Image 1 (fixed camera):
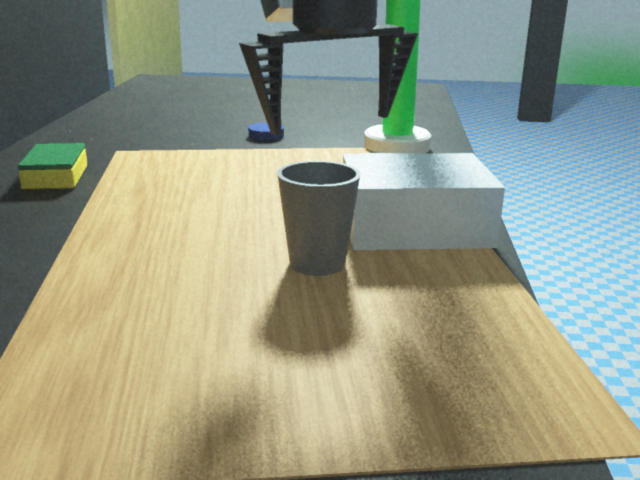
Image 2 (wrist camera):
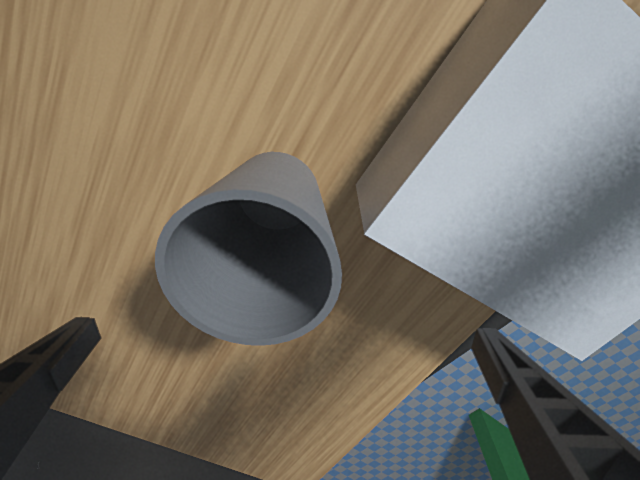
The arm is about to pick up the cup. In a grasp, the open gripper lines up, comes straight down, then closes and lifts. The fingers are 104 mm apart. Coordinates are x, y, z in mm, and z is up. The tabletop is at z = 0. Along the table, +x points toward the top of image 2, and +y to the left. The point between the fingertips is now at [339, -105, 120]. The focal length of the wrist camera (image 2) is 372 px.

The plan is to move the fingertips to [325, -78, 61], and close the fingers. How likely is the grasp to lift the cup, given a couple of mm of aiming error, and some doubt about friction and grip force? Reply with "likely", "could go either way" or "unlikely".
likely

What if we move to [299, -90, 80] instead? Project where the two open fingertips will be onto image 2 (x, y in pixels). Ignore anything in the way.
[142, 334] and [388, 341]
